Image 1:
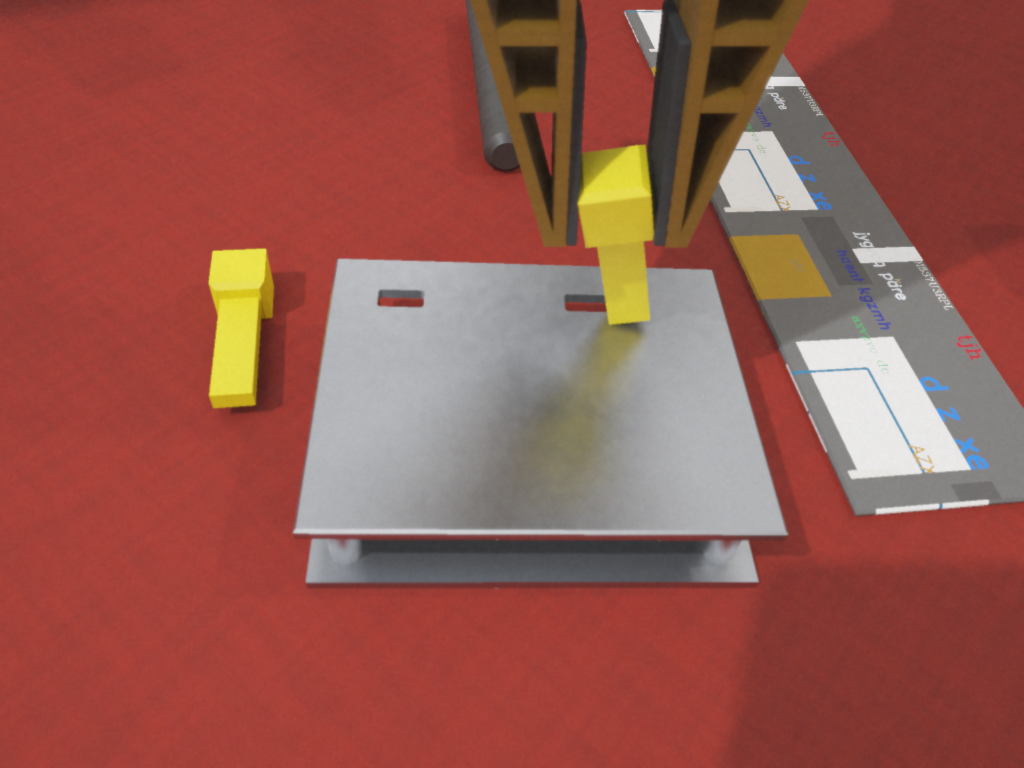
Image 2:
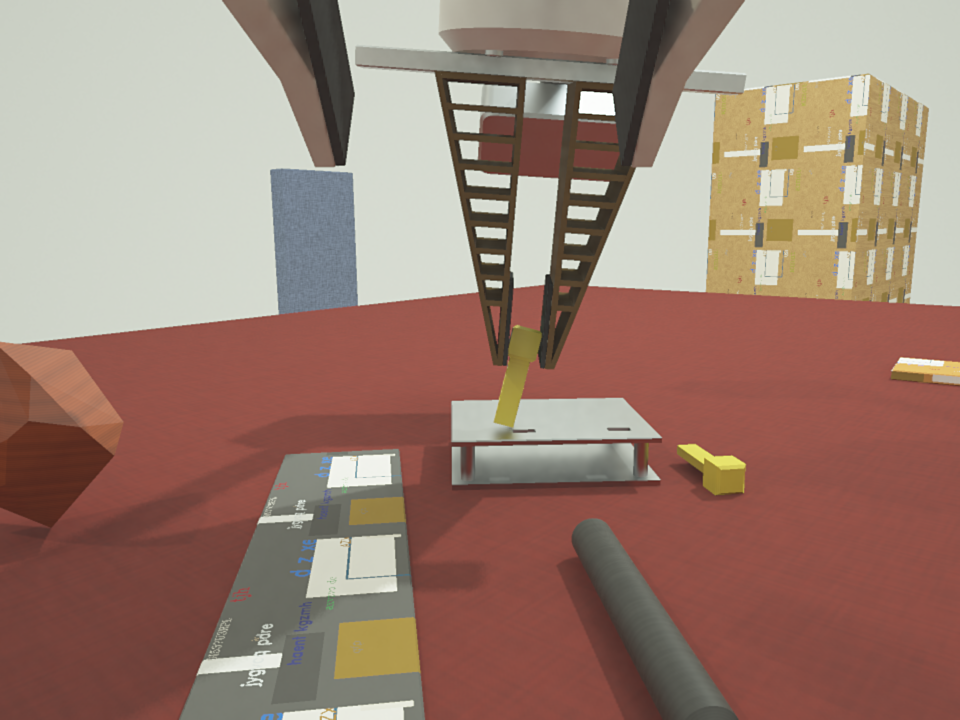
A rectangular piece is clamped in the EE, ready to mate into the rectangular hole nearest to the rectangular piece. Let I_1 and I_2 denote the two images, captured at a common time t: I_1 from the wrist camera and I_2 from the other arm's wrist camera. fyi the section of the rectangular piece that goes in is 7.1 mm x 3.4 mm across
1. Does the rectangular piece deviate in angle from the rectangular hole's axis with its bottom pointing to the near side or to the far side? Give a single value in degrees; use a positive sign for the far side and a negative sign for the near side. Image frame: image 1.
12

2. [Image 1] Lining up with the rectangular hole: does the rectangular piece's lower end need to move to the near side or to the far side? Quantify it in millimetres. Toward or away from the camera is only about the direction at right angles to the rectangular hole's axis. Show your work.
Image 1: bottom at (628, 314), rectangular hole at (586, 303)
Image 2: bottom at (503, 424), rectangular hole at (524, 431)
Let g be the gap along the axis, d the offset away from image 1's camera, and s the offset to the right in image 1
s ≈ 7.7 mm
In image 1 it looks -0.6 mm out along the axis: 0.73 g + 0.69 d - 0.02 s = -0.6
In image 2 it looks 2.1 mm out along the axis: 0.96 g - 0.27 d + 0.04 s = 2.1
Solving: g = 1.3 mm, d = -2.0 mm
Answer: 2.0 mm to the far side

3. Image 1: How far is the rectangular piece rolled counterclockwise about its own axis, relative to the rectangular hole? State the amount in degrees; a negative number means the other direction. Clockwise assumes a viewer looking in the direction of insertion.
-3

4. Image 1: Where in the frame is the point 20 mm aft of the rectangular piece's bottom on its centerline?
(620, 239)

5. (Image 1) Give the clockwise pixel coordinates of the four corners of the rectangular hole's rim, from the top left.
(563, 294), (607, 295), (610, 312), (565, 311)

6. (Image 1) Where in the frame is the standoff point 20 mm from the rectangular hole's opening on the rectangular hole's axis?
(603, 213)

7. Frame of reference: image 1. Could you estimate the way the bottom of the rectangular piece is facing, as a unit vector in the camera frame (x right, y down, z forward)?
[0.18, 0.52, 0.83]

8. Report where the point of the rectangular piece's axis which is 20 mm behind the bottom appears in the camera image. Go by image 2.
(517, 369)

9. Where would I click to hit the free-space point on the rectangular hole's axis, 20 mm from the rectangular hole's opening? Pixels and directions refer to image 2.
(524, 374)

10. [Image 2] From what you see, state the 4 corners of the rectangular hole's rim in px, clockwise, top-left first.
(511, 429), (535, 429), (536, 432), (512, 433)

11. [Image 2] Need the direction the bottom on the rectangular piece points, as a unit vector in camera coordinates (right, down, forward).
[-0.24, 0.97, 0.03]

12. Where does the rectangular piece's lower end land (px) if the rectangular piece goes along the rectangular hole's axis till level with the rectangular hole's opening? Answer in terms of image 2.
(503, 428)

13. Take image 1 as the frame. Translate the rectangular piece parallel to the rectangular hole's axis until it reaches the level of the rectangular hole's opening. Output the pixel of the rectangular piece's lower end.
(627, 319)
